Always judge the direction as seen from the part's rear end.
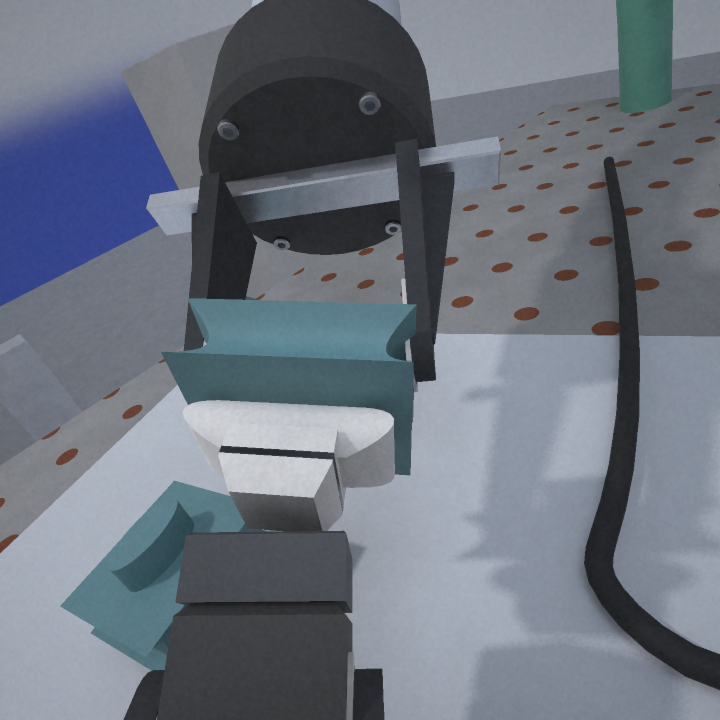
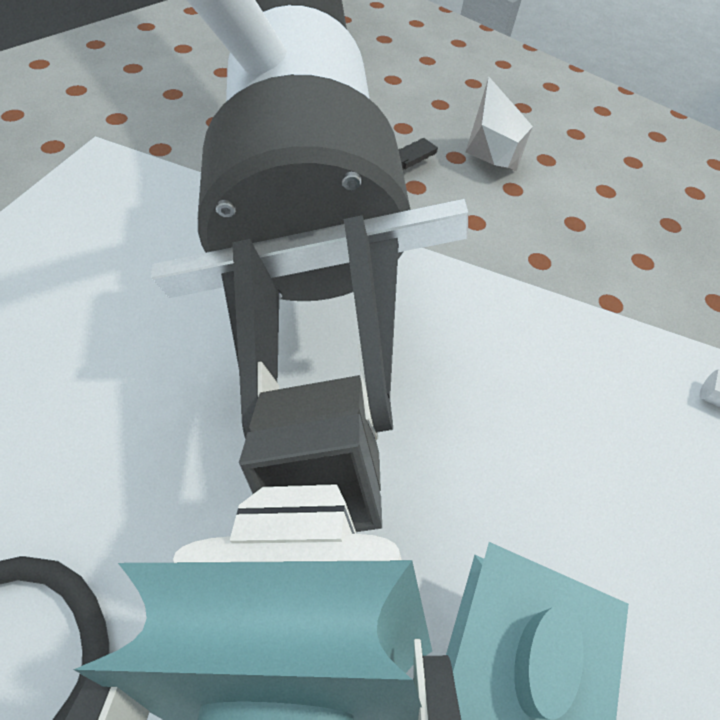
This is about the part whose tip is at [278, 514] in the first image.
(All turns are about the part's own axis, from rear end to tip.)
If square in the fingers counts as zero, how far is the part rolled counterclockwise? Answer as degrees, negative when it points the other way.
+7.4
